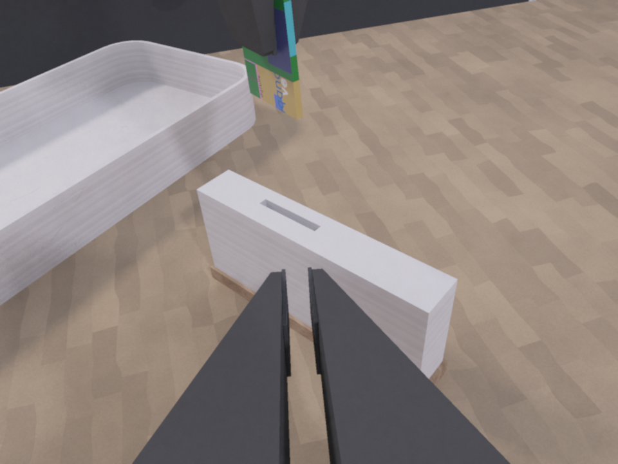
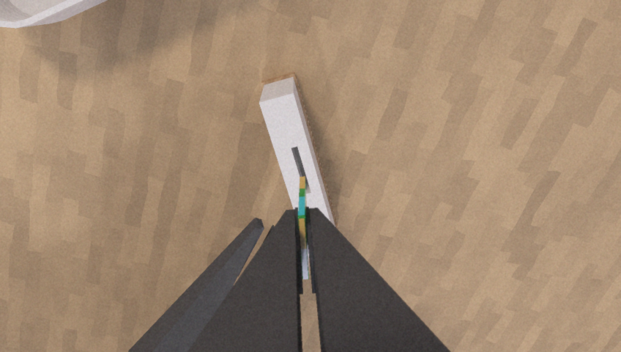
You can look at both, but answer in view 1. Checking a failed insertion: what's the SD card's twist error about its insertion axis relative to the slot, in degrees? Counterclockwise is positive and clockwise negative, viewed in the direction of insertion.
-12°

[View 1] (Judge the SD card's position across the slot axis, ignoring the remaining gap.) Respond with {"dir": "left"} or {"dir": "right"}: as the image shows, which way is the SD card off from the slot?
{"dir": "left"}

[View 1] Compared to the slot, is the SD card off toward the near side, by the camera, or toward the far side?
Toward the far side, 2 mm.

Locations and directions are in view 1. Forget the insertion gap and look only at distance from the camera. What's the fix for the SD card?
Move it toward the camera.

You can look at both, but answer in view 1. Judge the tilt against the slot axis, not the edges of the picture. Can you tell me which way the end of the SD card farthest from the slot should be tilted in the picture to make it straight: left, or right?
Right

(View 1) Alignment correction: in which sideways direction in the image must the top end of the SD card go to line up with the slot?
Right

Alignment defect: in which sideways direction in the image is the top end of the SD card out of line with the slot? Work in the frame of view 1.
Left
